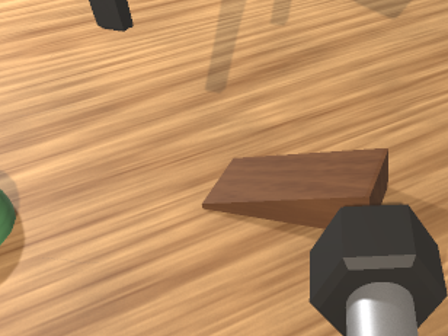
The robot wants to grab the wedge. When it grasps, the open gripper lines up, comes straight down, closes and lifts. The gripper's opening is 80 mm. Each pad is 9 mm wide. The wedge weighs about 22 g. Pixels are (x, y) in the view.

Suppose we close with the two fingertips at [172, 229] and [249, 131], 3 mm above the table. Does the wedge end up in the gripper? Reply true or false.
false
